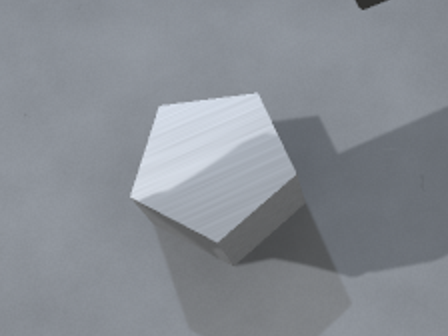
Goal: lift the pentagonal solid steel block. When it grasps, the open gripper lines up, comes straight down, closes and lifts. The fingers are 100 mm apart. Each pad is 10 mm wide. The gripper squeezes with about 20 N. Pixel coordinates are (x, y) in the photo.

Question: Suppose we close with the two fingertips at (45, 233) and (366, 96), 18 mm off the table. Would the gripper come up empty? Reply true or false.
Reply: false
